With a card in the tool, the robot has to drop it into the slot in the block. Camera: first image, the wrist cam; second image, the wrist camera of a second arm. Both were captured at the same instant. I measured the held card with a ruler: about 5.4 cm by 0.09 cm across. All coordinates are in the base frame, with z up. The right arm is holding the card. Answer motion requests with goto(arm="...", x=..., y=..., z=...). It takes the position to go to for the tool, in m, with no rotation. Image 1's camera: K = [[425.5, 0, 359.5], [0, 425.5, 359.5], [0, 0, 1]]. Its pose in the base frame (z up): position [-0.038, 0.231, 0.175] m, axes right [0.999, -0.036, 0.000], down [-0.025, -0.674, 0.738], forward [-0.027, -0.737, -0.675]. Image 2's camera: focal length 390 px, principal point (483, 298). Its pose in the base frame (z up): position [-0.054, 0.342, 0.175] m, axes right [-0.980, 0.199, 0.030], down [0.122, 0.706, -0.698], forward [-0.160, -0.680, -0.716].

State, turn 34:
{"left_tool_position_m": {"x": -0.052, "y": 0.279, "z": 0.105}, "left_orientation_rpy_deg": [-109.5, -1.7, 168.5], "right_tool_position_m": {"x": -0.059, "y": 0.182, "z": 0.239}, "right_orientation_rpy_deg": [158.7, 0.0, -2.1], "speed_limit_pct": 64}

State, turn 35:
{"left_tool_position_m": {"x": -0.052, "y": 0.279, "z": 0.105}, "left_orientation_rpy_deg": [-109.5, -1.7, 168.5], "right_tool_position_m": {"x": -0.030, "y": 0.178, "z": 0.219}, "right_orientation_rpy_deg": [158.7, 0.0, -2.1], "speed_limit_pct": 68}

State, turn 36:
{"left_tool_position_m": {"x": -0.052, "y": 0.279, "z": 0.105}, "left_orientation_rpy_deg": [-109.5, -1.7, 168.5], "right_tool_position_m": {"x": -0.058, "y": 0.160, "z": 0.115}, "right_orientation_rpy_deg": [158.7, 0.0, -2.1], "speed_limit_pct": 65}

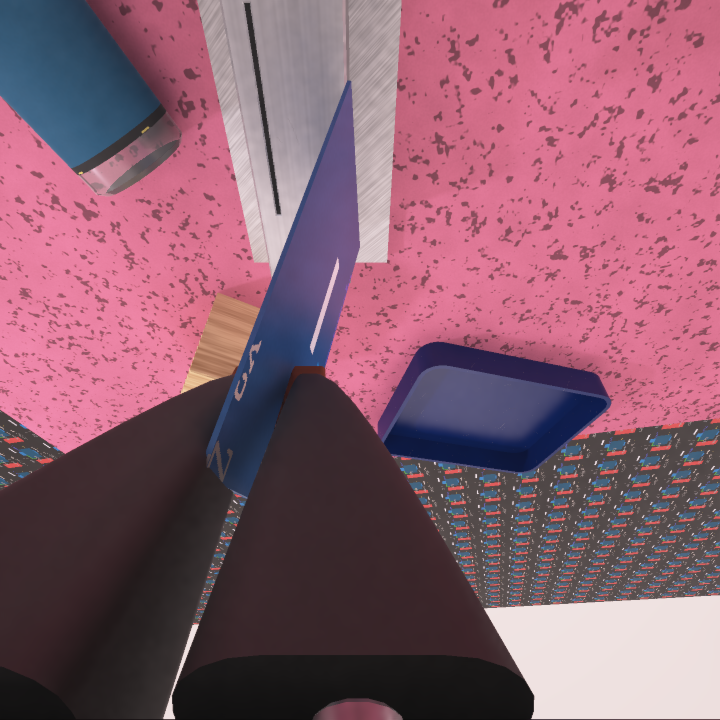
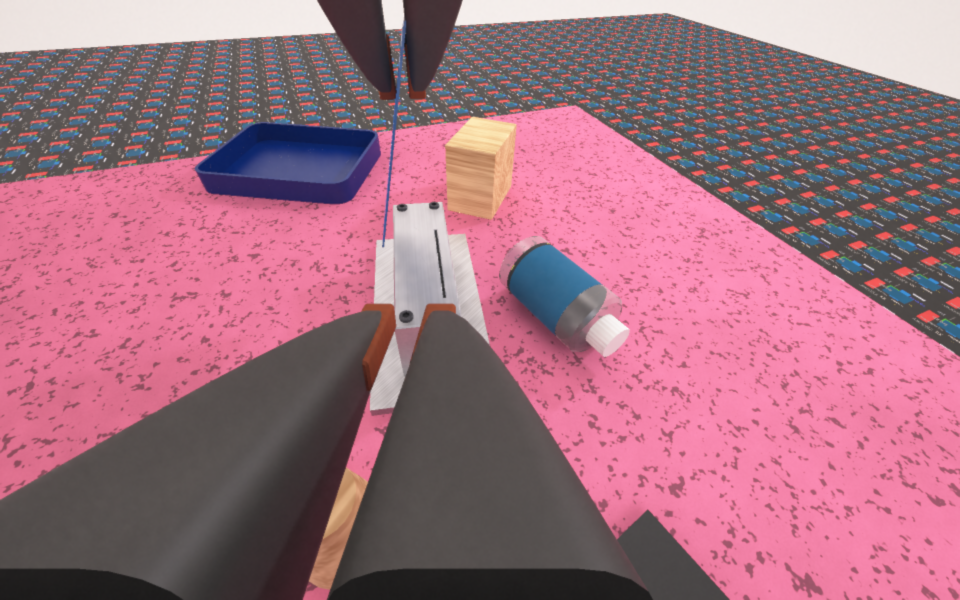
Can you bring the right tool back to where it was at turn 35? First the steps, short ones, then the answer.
Now at {"x": -0.058, "y": 0.160, "z": 0.115}
Move by {"x": 0.028, "y": 0.018, "z": 0.104}
x: -0.058 + 0.028 = -0.030
y: 0.160 + 0.018 = 0.178
z: 0.115 + 0.104 = 0.219
=> goto(arm="right", x=-0.030, y=0.178, z=0.219)

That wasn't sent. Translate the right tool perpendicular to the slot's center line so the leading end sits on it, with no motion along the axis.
goto(arm="right", x=-0.083, y=0.169, z=0.115)

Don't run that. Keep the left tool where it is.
goto(arm="left", x=-0.052, y=0.279, z=0.105)
